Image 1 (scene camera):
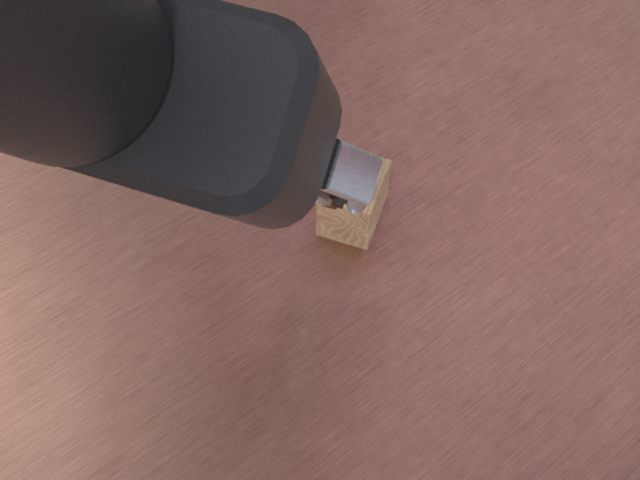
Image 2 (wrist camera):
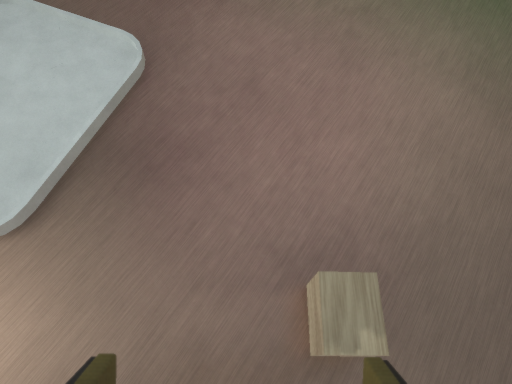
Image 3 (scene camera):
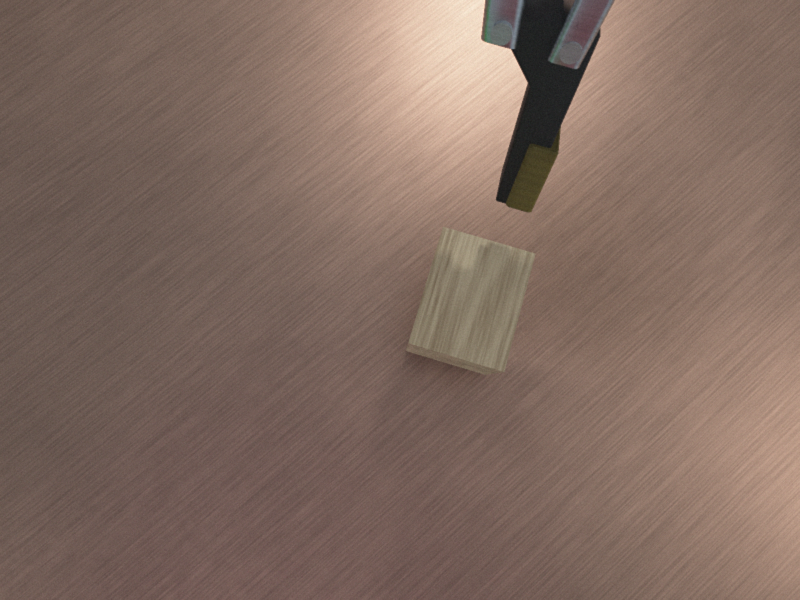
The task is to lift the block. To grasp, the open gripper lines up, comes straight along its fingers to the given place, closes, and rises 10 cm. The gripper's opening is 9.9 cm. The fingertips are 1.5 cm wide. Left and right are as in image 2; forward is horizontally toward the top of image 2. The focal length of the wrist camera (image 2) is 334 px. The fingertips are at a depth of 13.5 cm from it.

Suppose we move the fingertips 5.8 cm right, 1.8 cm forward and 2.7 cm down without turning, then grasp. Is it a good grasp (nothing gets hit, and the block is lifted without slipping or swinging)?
Yes
